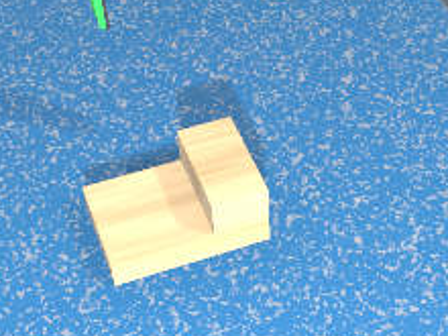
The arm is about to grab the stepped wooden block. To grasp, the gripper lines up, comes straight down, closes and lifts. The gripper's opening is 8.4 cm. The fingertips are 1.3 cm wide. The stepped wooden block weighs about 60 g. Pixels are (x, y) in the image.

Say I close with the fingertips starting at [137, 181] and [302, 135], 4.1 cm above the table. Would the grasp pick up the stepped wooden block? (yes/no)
no
